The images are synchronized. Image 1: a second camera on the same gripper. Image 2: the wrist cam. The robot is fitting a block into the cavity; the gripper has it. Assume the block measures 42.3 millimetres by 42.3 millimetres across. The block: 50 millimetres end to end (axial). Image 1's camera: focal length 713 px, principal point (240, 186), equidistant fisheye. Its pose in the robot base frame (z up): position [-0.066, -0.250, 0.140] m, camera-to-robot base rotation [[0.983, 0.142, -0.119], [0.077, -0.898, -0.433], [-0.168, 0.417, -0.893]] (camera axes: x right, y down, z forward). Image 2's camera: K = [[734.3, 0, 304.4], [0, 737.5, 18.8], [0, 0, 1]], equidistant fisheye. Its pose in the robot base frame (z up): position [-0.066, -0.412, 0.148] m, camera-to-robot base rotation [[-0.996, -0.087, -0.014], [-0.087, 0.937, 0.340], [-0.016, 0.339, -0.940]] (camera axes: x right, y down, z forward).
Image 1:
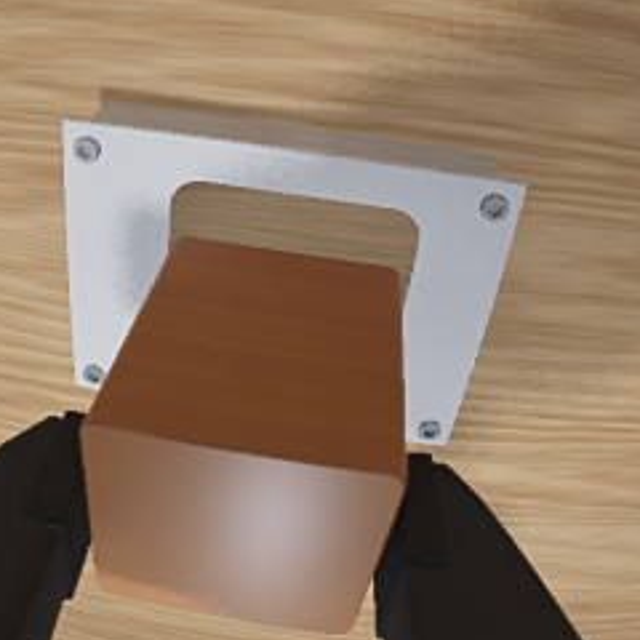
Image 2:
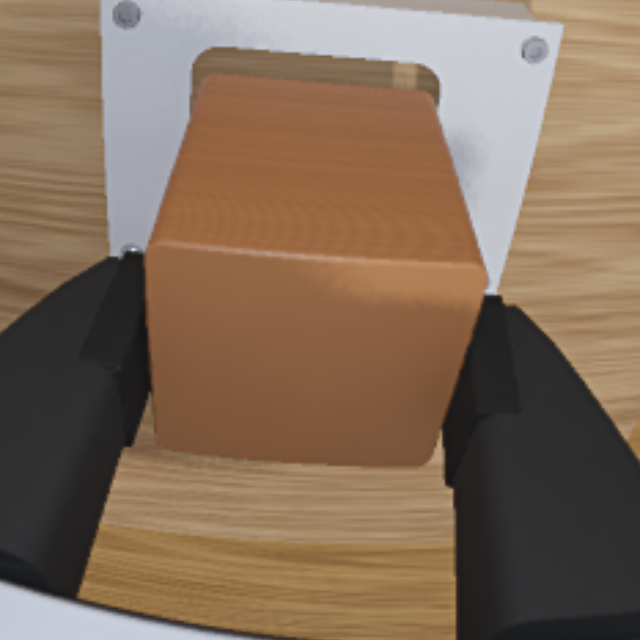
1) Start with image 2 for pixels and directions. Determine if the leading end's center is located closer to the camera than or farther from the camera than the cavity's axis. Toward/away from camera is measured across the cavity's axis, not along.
closer
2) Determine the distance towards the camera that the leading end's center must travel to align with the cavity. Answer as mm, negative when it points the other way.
-2.7
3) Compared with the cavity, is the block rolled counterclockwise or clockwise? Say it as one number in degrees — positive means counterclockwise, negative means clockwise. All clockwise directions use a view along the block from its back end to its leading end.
0.0
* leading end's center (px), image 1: (275, 342)
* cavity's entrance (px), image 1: (283, 301)
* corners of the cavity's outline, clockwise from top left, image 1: (170, 176), (425, 213), (379, 406), (165, 371)
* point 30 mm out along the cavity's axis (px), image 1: (262, 397)
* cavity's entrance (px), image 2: (308, 165)
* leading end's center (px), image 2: (309, 181)
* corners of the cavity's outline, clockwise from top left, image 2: (191, 43), (445, 65), (408, 266), (187, 248)
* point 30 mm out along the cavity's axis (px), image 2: (306, 255)
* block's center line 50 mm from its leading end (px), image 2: (304, 376)
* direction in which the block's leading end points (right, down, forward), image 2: [0.02, -0.34, 0.94]
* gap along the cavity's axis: 10.5 mm
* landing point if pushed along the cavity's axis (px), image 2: (309, 153)
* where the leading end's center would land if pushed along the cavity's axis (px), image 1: (281, 312)
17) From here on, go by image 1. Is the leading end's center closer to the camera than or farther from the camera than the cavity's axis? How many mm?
farther, 2.8 mm
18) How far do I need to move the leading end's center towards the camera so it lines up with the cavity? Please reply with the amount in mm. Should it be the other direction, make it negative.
2.8
